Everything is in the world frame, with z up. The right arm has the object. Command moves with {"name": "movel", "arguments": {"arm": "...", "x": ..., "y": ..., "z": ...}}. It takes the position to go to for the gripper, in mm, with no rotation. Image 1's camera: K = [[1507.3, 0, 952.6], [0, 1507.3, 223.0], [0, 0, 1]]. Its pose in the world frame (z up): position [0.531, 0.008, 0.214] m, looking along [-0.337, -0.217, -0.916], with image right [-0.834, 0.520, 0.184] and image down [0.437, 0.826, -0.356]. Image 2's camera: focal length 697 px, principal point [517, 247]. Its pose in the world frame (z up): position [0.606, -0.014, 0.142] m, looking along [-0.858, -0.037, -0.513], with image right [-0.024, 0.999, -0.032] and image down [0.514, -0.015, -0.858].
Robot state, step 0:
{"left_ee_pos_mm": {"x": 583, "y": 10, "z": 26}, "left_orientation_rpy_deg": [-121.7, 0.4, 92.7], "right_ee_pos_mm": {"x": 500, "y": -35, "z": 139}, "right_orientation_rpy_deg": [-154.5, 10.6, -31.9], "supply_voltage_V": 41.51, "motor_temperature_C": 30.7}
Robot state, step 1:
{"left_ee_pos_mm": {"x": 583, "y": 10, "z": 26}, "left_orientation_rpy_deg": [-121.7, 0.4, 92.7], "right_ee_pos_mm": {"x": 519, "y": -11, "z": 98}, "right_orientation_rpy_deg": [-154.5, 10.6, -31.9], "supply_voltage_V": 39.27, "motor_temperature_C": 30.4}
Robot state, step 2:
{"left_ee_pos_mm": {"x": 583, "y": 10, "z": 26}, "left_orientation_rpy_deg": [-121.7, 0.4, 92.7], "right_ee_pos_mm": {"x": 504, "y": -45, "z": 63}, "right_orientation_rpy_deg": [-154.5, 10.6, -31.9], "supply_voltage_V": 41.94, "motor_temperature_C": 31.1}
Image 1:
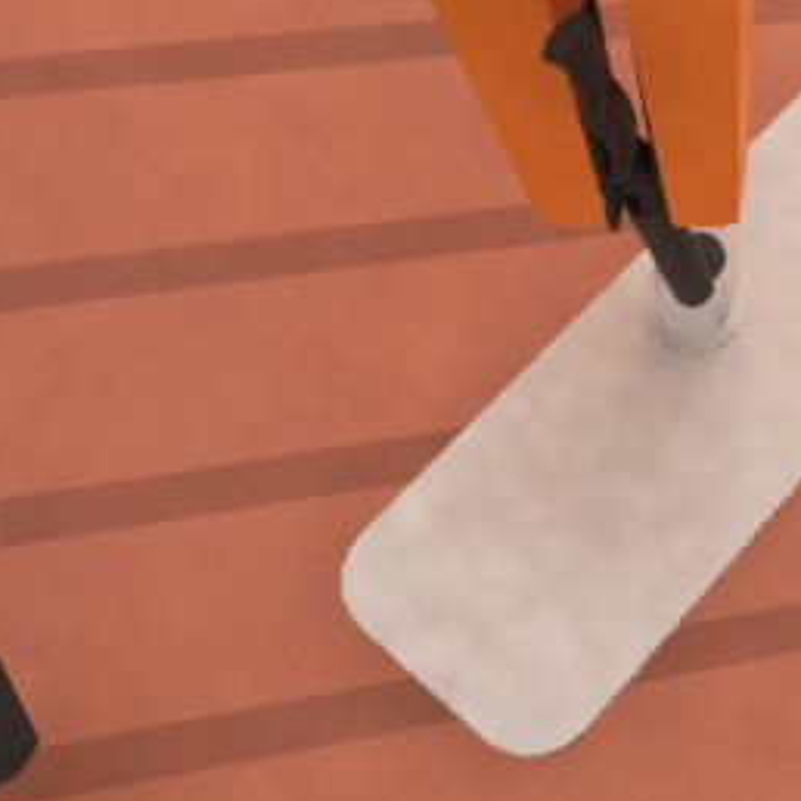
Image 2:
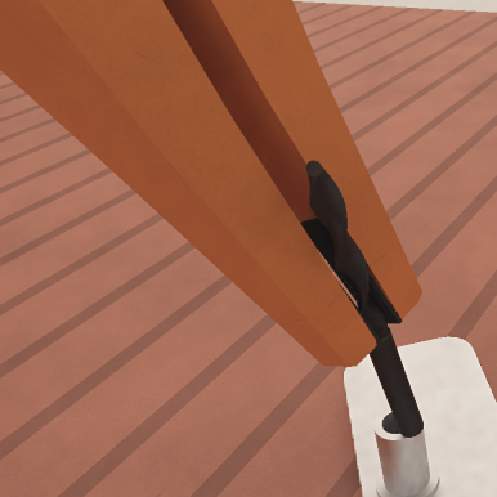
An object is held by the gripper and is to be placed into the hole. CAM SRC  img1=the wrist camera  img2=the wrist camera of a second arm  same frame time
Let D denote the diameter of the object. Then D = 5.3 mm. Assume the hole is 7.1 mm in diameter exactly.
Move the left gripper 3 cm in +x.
{"name": "movel", "arguments": {"arm": "left", "x": 613, "y": 10, "z": 26}}
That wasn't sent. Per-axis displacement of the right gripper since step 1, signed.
{"x": -15, "y": -34, "z": -35}
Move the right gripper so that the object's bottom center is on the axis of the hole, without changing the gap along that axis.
{"name": "movel", "arguments": {"arm": "right", "x": 502, "y": -49, "z": 63}}
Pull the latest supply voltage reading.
41.94 V
